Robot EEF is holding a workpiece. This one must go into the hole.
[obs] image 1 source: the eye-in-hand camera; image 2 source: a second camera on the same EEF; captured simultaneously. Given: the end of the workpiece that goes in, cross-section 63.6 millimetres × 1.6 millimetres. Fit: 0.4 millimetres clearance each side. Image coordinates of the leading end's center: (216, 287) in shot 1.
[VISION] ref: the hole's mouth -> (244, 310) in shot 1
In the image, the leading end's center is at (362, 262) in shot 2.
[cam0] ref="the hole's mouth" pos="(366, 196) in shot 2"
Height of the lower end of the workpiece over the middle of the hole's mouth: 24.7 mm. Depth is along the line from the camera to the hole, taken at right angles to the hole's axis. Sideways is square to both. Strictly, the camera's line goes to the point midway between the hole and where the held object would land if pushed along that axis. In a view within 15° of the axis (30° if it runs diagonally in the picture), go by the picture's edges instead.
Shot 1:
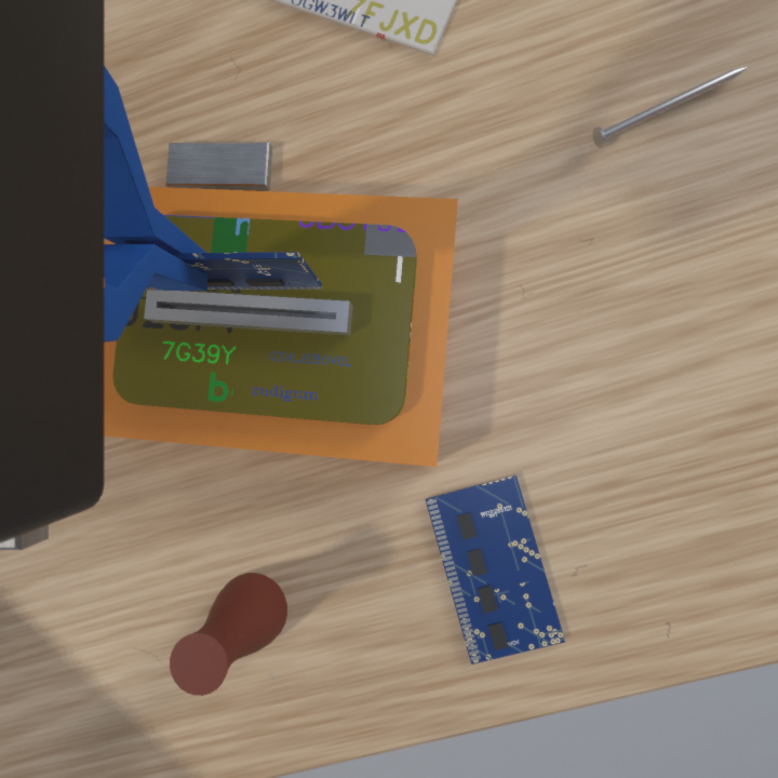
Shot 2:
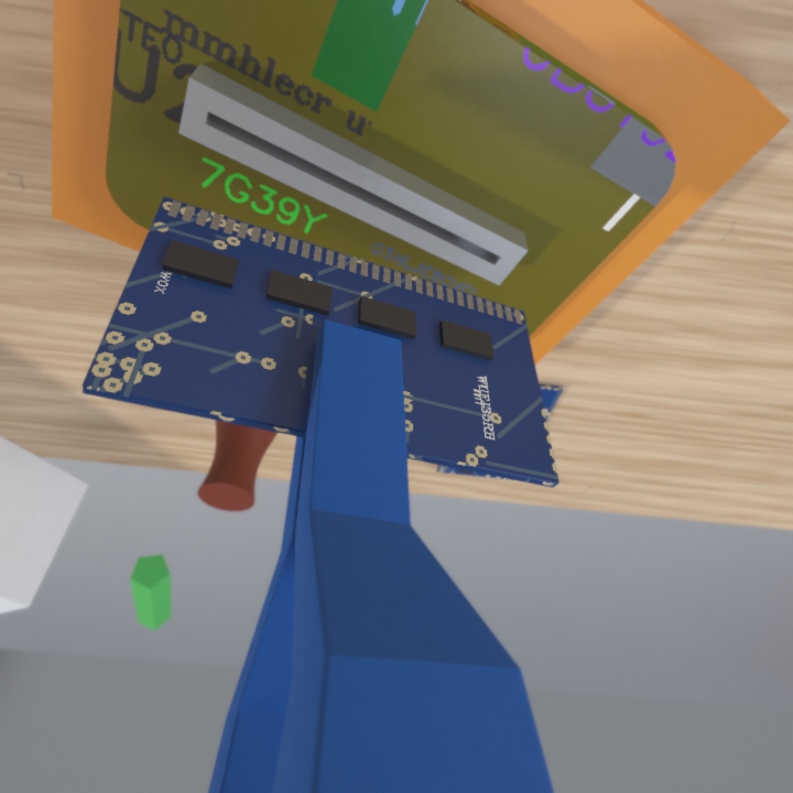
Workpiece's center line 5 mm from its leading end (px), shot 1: (209, 283)
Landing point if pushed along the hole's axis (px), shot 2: (372, 189)
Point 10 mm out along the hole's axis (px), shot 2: (362, 223)
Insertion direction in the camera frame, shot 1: [0.10, 0.05, 0.99]
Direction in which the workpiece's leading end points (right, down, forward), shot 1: [0.02, 0.00, 1.00]
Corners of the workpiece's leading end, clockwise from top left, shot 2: (172, 198), (518, 308), (514, 314), (171, 206)
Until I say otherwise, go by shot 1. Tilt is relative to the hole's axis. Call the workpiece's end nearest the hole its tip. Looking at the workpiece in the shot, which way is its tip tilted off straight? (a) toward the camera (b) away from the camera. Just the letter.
b
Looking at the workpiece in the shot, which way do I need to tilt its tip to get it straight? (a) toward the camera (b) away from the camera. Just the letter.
a
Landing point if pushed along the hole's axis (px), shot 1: (246, 304)
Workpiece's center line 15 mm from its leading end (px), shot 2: (359, 327)
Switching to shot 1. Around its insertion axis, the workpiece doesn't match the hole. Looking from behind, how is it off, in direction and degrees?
Counter-clockwise by 4.6°
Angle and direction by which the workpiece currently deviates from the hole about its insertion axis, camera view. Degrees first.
4.6° counterclockwise
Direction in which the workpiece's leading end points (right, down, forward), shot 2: [-0.01, -0.81, 0.59]
